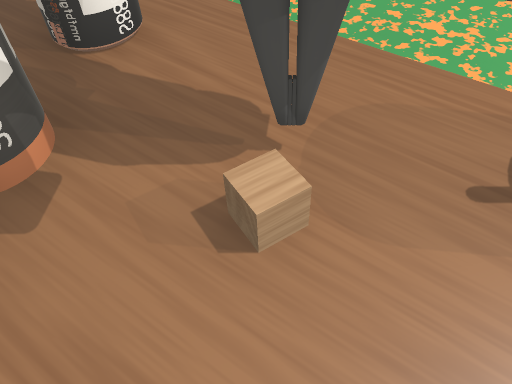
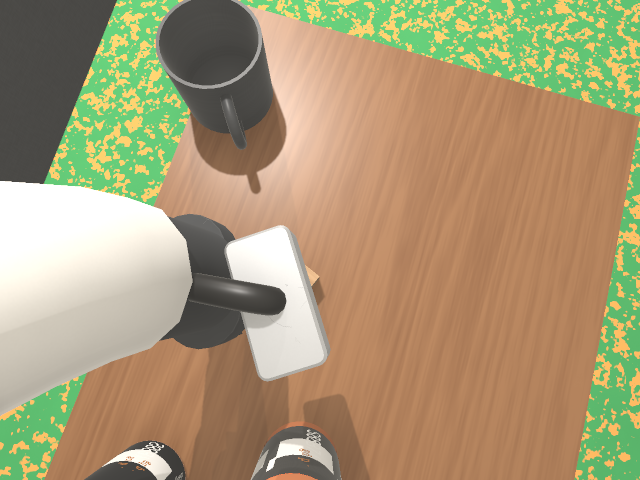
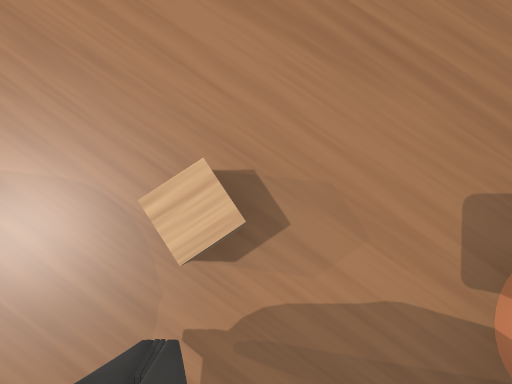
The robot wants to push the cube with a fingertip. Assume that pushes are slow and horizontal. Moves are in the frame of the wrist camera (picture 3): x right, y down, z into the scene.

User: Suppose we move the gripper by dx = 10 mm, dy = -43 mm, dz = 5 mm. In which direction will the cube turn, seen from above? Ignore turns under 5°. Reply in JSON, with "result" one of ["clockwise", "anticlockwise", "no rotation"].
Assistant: {"result": "no rotation"}

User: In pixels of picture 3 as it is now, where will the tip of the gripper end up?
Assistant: (191, 225)

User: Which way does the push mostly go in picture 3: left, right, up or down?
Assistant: up

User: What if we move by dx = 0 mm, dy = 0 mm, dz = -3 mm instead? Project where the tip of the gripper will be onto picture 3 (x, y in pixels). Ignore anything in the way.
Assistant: (158, 349)
